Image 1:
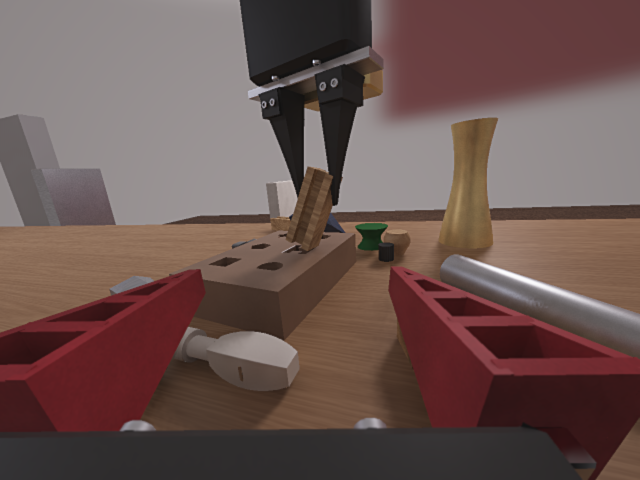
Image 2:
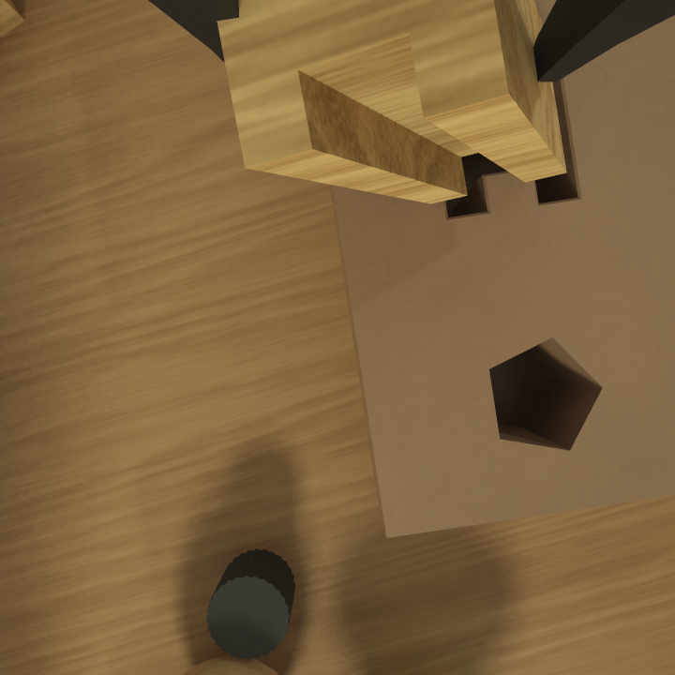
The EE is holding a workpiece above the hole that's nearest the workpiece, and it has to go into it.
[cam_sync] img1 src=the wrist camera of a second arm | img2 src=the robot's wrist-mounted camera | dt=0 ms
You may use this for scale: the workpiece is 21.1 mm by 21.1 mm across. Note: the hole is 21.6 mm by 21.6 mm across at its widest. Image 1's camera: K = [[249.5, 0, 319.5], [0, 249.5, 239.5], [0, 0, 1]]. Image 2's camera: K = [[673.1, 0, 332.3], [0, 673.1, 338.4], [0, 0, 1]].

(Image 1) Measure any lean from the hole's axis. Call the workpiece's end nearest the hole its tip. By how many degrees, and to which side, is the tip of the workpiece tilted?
22° to the left
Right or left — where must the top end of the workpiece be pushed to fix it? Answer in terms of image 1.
It must be pushed to the left.
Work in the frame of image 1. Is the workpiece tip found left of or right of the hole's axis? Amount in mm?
2.5 mm right
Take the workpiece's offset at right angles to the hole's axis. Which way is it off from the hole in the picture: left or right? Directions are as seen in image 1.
Right
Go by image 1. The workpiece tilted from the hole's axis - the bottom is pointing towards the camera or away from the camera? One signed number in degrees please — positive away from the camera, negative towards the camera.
8
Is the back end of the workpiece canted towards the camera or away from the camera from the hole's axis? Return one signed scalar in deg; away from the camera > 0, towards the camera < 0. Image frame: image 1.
-8
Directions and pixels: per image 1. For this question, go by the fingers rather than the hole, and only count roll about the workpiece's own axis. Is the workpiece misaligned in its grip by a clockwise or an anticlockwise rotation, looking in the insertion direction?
Anticlockwise
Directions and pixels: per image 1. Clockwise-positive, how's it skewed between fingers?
-11°
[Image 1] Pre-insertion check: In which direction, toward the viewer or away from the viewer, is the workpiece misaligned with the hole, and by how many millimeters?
Toward the viewer, 4.0 mm
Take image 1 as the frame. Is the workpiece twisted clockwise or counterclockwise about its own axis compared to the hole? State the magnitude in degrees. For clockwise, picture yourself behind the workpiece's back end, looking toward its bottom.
1° counterclockwise
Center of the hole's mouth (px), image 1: (300, 249)
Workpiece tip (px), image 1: (302, 242)
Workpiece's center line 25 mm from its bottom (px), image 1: (311, 214)
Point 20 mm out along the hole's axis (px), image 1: (297, 226)
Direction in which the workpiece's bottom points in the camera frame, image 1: [-0.32, 0.89, 0.33]
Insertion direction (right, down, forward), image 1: [0.07, 0.96, 0.25]
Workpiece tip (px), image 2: (484, 121)
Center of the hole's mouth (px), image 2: (503, 142)
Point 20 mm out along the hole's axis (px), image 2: (539, 98)
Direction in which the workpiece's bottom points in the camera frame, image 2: [0.38, -0.13, 0.91]
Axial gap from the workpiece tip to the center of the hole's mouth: 6.4 mm
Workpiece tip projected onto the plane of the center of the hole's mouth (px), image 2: (476, 133)
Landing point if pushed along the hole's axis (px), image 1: (303, 250)
